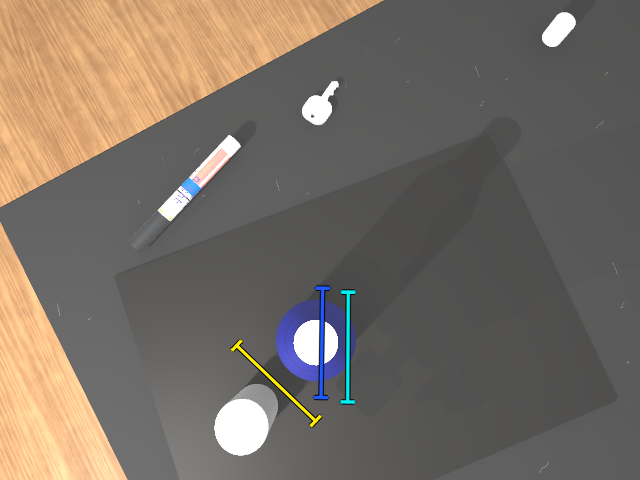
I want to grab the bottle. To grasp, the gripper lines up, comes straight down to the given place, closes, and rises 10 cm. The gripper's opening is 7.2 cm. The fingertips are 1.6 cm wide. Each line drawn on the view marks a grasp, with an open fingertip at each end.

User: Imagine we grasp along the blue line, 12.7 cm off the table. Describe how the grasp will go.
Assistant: It's held firmly, and lifts cleanly.
